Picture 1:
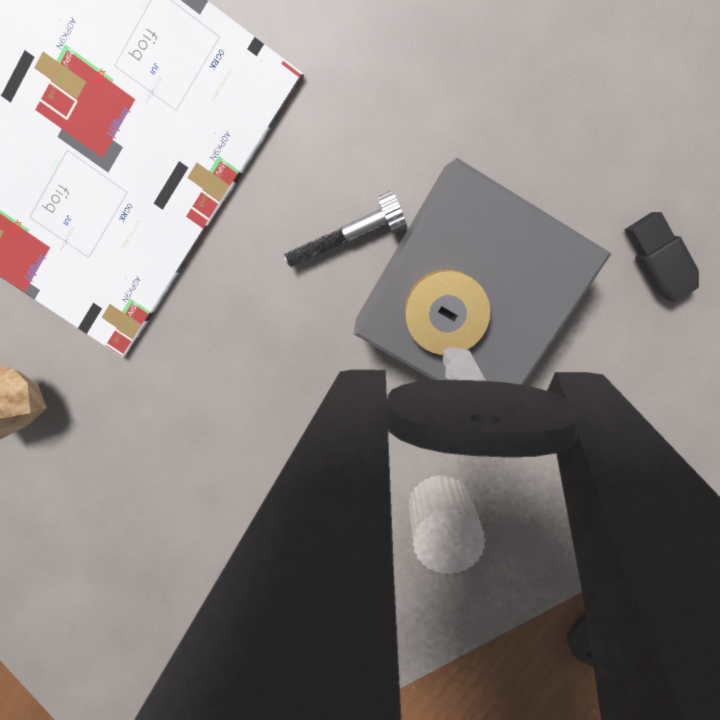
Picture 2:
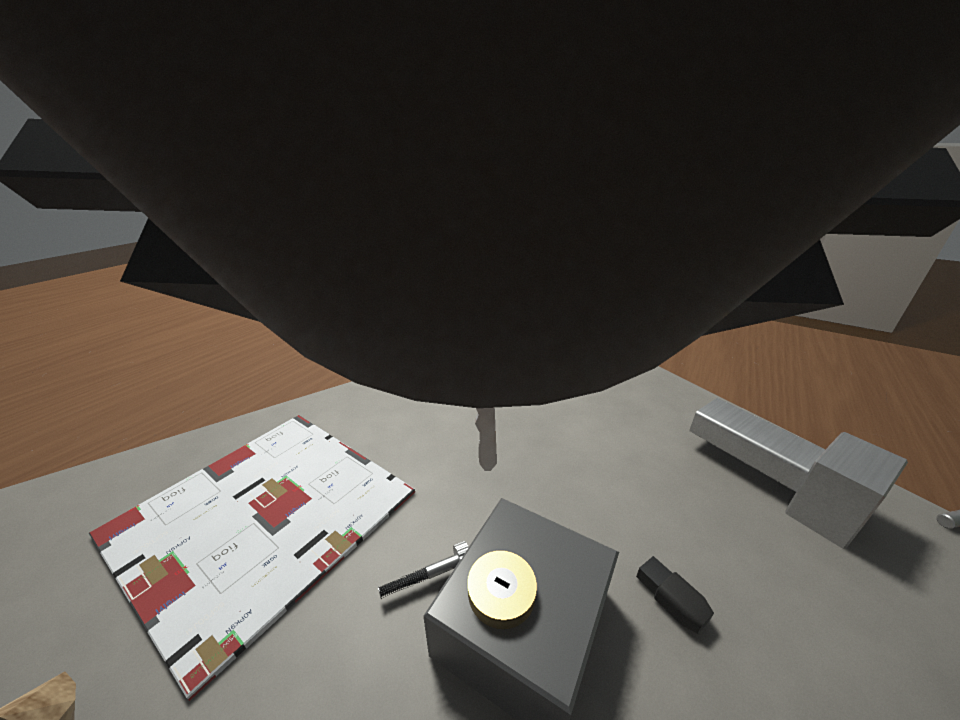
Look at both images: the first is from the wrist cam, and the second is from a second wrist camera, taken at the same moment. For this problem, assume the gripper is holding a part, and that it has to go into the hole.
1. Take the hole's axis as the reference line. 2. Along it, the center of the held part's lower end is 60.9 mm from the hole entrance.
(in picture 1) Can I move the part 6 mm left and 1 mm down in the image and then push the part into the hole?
Not yet. That move goes the wrong way. Swing the part's tail end 3 degrees right, pivoting on its leading end. Twist it 29 degrees clockwise, as seen from its tail end. Move the part 6 mm right and 1 mm down in the image. Then slide it straight in.
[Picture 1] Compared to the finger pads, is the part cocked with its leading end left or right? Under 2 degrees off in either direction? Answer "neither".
right
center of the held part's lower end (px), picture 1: [453, 352]
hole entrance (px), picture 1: [447, 313]
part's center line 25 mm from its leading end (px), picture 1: [464, 380]
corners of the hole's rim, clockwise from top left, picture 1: [441, 305], [458, 315], [454, 321], [437, 312]
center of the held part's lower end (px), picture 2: [487, 468]
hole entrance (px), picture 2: [502, 582]
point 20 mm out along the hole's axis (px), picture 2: [503, 551]
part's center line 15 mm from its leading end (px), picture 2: [485, 431]
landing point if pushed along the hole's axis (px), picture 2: [485, 579]
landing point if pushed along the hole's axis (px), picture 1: [428, 310]
